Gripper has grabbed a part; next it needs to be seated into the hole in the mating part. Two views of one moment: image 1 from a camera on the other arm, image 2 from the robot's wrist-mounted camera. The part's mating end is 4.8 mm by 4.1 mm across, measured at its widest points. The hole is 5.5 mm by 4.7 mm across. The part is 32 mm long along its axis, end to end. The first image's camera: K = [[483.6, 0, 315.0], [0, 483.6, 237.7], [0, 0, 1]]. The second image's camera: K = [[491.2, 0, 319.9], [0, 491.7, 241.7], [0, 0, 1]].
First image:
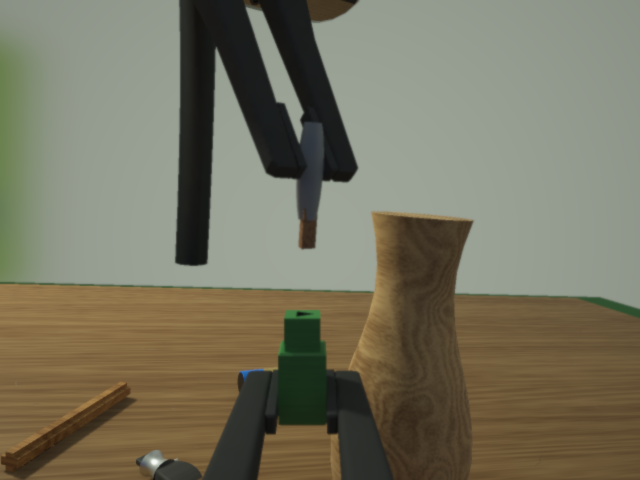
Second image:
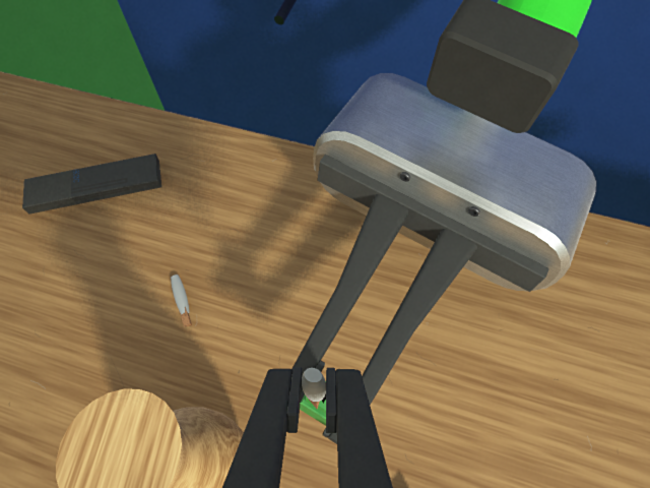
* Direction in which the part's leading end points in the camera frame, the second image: [0.01, 0.48, 0.88]
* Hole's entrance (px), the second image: (323, 394)
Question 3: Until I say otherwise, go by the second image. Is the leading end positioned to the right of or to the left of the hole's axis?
Left
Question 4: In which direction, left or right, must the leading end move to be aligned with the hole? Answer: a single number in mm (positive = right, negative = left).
3
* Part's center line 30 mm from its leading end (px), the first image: (312, 131)
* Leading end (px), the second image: (315, 400)
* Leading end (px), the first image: (304, 248)
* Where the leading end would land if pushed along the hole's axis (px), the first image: (305, 308)
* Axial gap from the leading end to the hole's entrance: 16 mm
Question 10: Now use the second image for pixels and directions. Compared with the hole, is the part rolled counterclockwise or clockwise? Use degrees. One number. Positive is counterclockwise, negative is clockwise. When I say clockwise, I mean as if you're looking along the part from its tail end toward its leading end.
11.6
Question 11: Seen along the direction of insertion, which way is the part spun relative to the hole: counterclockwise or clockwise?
It's spun counterclockwise.
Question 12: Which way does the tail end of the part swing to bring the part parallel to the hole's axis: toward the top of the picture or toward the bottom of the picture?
Down
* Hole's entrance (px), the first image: (302, 313)
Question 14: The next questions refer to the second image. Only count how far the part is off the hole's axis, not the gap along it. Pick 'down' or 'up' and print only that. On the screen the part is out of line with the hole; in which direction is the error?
down
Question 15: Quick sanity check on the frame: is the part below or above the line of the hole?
Below
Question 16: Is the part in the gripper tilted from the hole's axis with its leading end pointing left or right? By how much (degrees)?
Right, 2.8°
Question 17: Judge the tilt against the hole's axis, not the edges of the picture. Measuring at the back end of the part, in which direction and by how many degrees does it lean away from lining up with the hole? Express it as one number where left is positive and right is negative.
+2.8°
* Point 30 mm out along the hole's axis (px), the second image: (328, 377)
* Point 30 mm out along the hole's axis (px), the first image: (302, 195)
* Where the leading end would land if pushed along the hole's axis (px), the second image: (313, 407)
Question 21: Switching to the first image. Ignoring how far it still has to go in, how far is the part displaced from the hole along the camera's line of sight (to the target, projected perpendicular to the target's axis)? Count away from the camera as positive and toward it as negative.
+5 mm
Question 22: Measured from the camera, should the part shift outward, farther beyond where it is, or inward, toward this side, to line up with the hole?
Inward
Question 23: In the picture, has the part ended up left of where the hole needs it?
No
